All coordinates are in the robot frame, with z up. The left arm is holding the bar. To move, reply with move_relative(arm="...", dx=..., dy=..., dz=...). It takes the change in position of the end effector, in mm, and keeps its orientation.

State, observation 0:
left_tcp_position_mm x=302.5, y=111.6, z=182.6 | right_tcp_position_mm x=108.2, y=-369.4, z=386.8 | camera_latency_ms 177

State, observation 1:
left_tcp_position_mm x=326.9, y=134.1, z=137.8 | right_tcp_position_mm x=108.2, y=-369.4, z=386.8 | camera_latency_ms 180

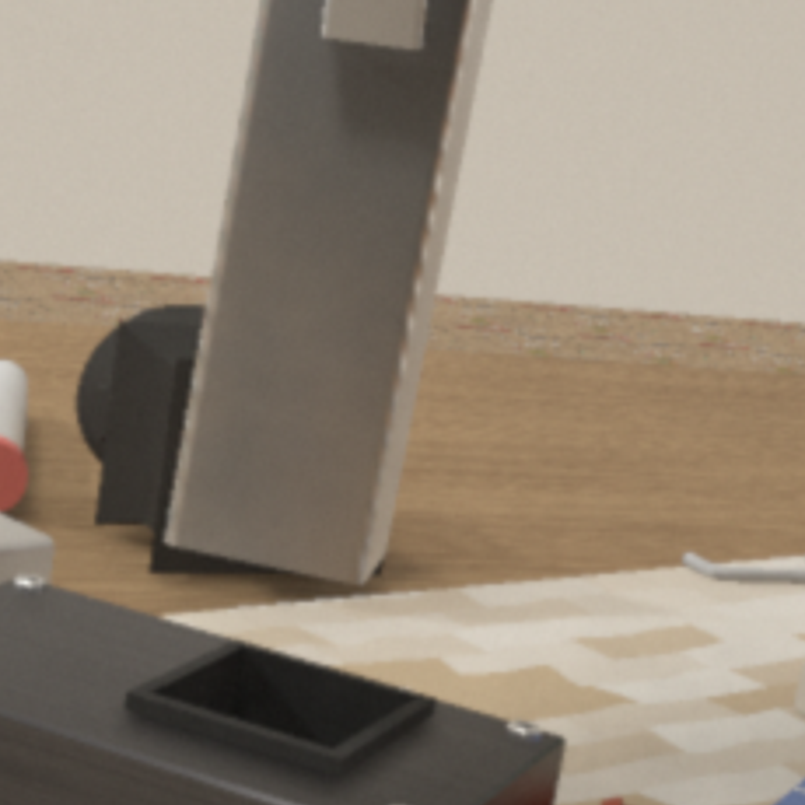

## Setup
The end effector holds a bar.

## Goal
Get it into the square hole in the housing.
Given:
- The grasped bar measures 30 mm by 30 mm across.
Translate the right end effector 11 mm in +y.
move_relative(arm="right", dx=0.0, dy=11.0, dz=0.0)
